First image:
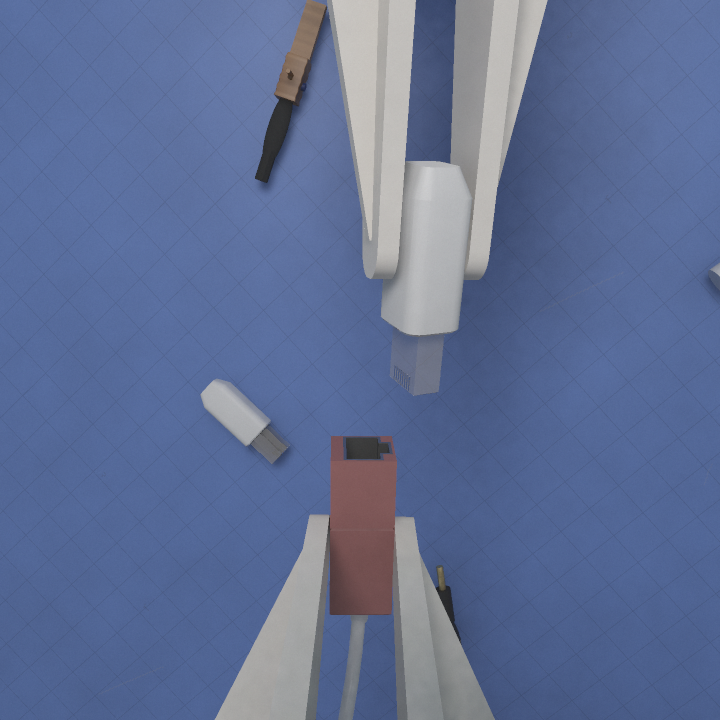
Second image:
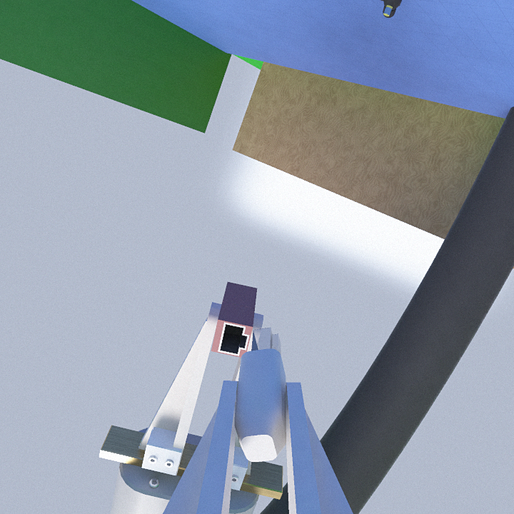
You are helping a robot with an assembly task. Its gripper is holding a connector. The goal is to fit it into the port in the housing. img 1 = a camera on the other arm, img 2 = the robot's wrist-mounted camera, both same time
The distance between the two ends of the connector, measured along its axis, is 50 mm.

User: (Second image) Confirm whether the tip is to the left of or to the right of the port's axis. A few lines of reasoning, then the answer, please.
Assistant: Tip at (265, 340), port at (231, 339)
Gap along the axis ≈ 12.0 mm
Pushed straight in, it lands at (266, 325)
Its miss has a component of 32.3 px right
Scale that way ≈ 2.52 px/mm
Offset = 32.3 / 2.52 = 12.8 mm
Answer: Right
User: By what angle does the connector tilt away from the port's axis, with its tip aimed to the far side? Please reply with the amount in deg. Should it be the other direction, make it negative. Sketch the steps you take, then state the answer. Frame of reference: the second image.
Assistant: Tip at (265, 340)
30 mm back along its center line: (261, 398)
If it were straight, that would be at (262, 389)
The difference has a component of 9.9 px to the far side
At about 2.65 px/mm, that's 9.9 / 2.65 = 3.7 mm
Its back end leans asin(3.7 / 30) = 7° that way, so its tip points to the near side
Answer: -7
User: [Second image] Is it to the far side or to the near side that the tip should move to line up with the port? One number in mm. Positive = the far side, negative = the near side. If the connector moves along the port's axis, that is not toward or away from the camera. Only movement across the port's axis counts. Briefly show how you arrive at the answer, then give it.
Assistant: The second image: tip at (265, 340), port at (231, 339)
The first image: tip at (413, 384), port at (362, 448)
Let g be the gap along the axis, d the offset away from the second image's camera, and s the offset to the right in the second image
s ≈ 12.8 mm
In the second image it looks -1.7 mm out along the axis: 0.51 g + 0.86 d - 0.05 s = -1.7
In the first image it looks 14.9 mm out along the axis: 0.92 g - 0.38 d + 0.05 s = 14.9
Solving: g = 12.0 mm, d = -8.4 mm
Answer: 8.4
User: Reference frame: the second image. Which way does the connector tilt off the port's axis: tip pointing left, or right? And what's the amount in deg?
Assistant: 1° left
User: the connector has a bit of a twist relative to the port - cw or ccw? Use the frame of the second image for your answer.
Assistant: ccw
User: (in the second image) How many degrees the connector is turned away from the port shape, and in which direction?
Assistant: 23° counterclockwise
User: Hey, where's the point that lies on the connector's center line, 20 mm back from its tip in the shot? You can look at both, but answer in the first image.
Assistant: (420, 302)
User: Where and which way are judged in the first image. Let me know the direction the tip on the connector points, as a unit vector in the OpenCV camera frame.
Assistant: [-0.05, 0.92, 0.38]
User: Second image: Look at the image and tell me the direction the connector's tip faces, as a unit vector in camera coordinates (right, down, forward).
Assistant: [0.04, -0.47, 0.88]
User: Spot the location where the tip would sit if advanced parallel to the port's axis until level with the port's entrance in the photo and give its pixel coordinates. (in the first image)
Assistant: (411, 433)
